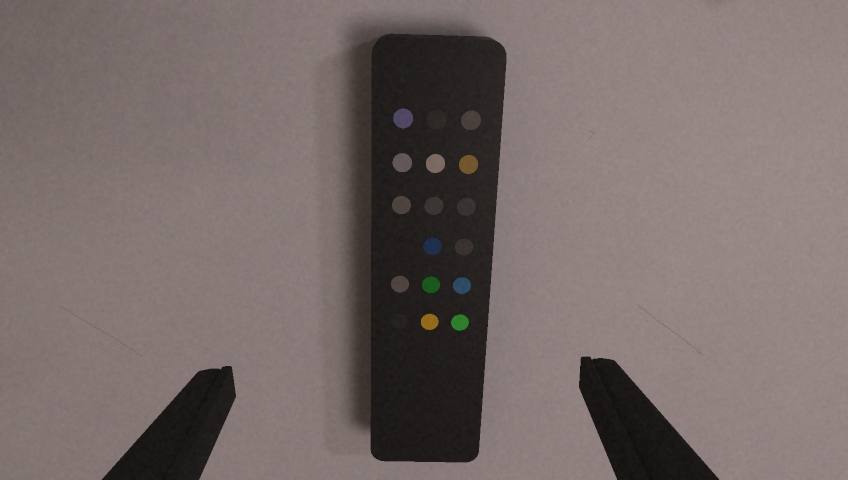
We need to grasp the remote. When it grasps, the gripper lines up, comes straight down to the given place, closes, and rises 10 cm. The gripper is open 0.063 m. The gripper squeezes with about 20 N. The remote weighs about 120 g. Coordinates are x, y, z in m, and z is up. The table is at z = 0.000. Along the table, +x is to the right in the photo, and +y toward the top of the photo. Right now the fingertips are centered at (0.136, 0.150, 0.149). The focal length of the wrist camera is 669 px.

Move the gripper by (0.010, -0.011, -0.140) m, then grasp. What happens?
It's held firmly, and lifts cleanly.
